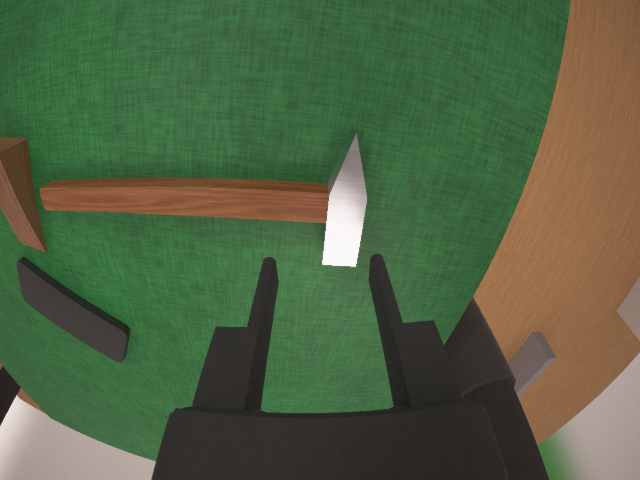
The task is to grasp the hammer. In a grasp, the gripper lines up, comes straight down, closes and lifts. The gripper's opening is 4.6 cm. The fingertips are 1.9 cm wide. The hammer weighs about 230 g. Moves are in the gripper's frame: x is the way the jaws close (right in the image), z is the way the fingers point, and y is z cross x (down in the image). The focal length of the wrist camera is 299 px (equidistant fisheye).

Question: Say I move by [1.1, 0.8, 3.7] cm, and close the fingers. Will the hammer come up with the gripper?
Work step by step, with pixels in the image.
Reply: Open fingertips: [303, 244] and [377, 242]
Their height above the table: 0.7 cm
Way in: clear.
The fingers overlap it by 1.3 cm from their tips.
Width at the pads: 2.0 cm
Once gripped, the pads press on it head-on.
Weight: about 230 g
Center of mass: [313, 207], 3.1 cm horizontally from the middle of where it's gripped
The pads can hold that.
Answer: Yes.

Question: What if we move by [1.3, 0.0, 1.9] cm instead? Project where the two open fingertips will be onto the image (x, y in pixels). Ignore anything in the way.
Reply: [303, 250] and [386, 247]

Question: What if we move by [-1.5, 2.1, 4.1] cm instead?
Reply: [265, 259] and [335, 257]
